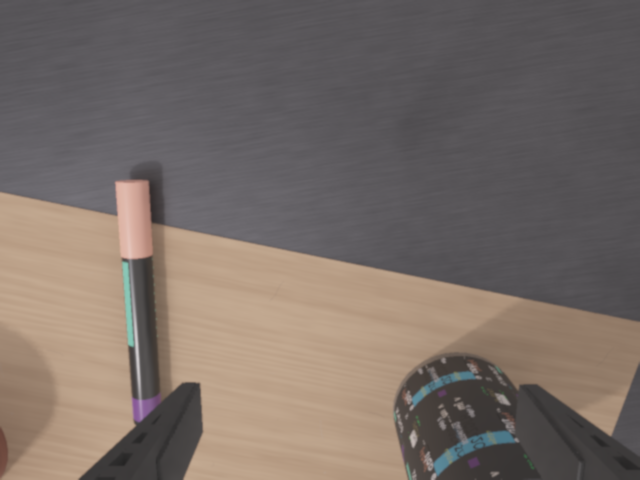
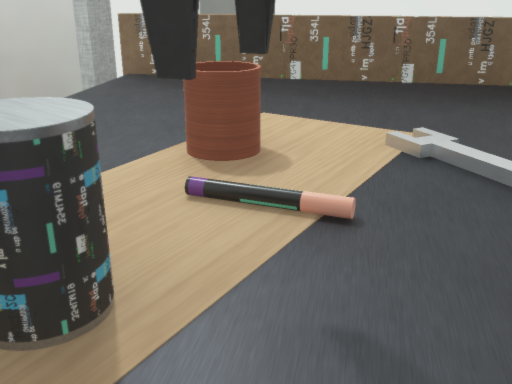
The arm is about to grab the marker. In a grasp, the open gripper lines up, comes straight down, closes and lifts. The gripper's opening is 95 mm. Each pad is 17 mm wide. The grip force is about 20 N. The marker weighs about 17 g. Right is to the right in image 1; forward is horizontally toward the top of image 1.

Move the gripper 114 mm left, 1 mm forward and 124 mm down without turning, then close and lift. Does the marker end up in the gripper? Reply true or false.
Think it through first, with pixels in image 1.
Open fingertips: [57, 281] and [225, 282]
Their height above the table: 4 mm
Way in: clear.
The fingers overlap it by 12 mm from their tips.
Width at the pads: 15 mm
Once gripped, the pads press on it head-on.
Weight: about 17 g
Center of mass: [140, 306], 13 mm horizontally from the middle of where it's gripped
The pads can hold that.
Answer: true
